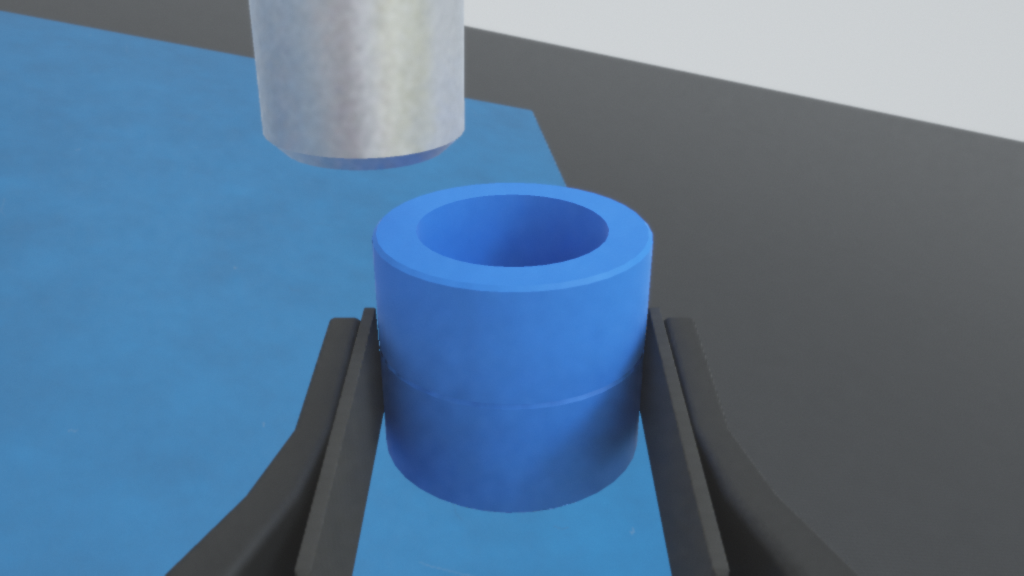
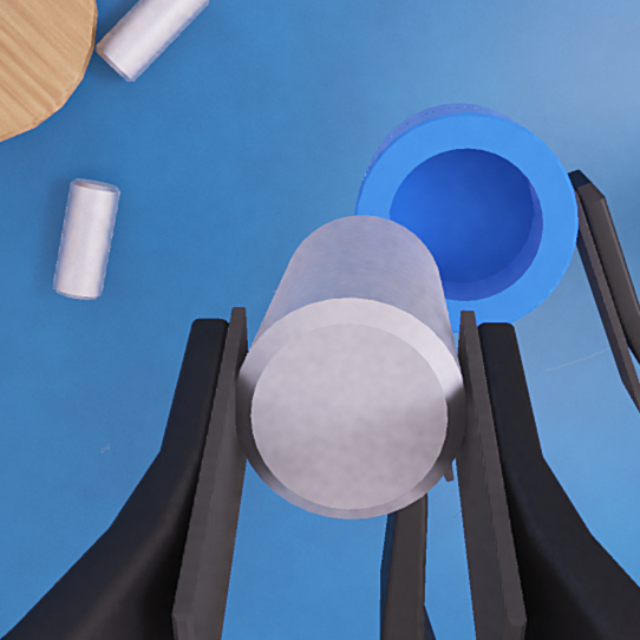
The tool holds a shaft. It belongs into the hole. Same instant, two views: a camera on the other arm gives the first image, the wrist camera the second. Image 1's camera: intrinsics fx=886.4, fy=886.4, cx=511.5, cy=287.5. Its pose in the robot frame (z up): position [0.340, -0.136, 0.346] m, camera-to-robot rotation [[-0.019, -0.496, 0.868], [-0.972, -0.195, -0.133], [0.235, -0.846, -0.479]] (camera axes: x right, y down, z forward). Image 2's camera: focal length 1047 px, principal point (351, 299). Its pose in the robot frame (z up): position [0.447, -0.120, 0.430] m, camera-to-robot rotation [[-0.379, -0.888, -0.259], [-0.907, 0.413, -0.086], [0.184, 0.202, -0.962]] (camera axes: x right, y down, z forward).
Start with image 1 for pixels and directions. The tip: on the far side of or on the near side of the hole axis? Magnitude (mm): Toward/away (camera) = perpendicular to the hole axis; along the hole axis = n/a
0.4 mm to the near side
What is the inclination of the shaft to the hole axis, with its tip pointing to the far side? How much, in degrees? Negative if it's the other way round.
+1
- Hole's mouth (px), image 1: (512, 227)
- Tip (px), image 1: (366, 143)
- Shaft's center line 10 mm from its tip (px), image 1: (360, 30)
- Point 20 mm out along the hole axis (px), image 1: (513, 12)
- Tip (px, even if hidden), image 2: (362, 290)
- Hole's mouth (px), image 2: (465, 226)
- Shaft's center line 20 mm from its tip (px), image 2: (357, 338)
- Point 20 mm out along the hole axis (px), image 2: (474, 257)
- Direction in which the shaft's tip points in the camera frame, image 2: [0.03, -0.24, 0.97]
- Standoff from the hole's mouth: 8.7 mm
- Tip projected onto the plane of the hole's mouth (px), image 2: (366, 274)
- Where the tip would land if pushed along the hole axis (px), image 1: (372, 232)
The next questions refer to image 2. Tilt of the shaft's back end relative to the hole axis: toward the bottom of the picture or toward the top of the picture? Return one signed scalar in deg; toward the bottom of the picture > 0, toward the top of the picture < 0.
0
